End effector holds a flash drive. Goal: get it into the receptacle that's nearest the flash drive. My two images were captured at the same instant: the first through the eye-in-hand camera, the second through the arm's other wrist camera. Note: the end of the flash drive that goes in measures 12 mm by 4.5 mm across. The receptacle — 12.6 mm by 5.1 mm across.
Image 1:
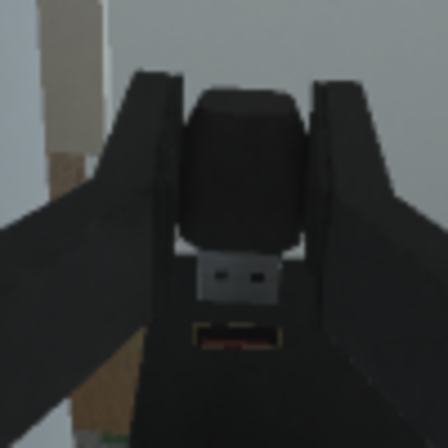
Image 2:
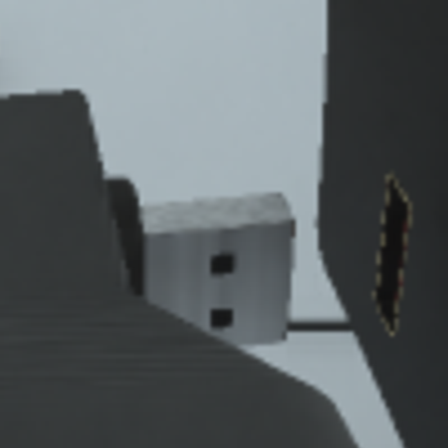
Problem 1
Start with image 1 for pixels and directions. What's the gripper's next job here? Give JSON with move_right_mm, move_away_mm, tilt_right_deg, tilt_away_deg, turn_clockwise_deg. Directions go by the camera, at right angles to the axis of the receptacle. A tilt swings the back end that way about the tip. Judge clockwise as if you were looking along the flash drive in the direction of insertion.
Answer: {"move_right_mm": 0.0, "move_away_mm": 0.1, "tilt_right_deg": 0, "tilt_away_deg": 0, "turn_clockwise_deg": 0}
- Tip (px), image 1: [238, 294]
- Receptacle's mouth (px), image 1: [236, 336]
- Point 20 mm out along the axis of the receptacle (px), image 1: [240, 241]
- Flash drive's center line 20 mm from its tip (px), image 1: [242, 193]
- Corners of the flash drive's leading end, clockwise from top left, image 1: [198, 283], [278, 287], [278, 305], [196, 301]
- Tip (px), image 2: [285, 268]
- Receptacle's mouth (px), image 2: [392, 256]
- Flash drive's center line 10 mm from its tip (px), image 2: [163, 280]
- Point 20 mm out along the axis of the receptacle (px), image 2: [153, 280]
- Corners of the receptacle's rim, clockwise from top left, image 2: [389, 174], [410, 206], [393, 335], [376, 300]
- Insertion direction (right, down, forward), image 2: [0.99, -0.09, -0.05]
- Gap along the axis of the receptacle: 9 mm
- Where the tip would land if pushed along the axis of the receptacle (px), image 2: [392, 256]
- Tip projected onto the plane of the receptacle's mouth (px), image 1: [236, 337]

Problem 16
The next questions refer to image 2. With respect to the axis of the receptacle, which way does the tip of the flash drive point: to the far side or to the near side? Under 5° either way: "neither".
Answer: neither
